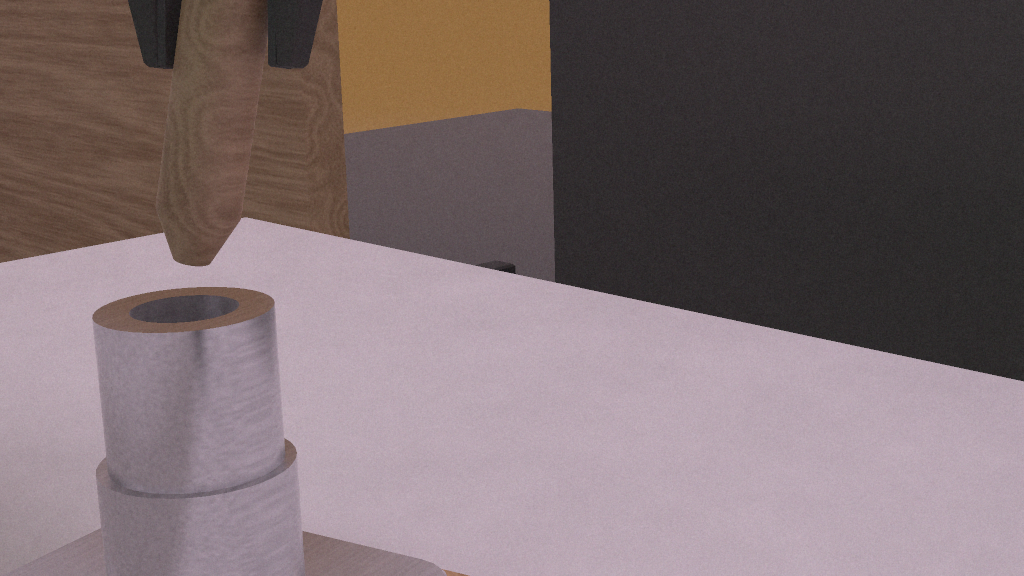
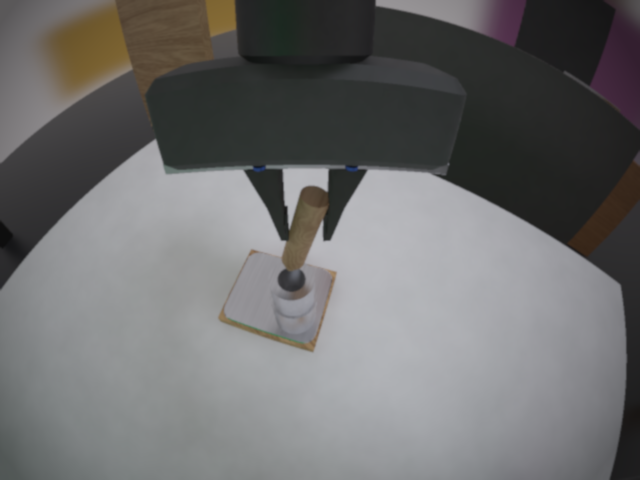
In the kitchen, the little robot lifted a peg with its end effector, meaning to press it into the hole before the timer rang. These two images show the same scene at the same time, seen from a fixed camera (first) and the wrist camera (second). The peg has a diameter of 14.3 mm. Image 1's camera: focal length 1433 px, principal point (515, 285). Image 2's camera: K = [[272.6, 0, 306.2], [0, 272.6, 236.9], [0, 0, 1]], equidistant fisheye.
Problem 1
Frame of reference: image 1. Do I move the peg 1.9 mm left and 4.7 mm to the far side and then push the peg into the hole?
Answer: Not yet. That move goes the wrong way. Tilt the peg's top 11.7 degrees left and 5.8 degrees to the far side, pivoting on its tip. Shift the peg 1.9 mm left and 4.7 mm to the near side. Then slide it straight in.
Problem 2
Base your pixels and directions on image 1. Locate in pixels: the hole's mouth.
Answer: (184, 308)
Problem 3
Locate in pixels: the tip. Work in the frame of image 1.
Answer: (191, 260)
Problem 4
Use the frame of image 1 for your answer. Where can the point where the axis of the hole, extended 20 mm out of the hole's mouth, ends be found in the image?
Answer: (174, 191)
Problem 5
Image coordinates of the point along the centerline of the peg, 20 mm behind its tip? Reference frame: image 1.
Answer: (207, 147)
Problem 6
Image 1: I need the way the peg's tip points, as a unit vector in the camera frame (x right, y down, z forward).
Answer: [-0.19, 0.94, 0.28]
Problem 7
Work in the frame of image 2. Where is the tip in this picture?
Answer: (290, 266)
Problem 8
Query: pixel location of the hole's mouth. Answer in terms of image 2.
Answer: (291, 279)
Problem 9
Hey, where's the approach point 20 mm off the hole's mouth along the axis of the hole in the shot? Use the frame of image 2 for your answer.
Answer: (289, 262)
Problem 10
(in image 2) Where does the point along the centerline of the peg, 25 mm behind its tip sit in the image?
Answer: (298, 243)
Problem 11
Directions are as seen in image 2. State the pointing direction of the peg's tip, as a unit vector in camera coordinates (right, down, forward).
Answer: [-0.23, 0.59, 0.77]
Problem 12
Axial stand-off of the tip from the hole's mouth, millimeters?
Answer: 7.2 mm
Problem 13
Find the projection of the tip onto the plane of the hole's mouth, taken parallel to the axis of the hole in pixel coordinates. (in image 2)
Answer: (291, 272)
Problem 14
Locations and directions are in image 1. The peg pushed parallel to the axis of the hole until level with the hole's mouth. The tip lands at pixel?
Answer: (195, 300)
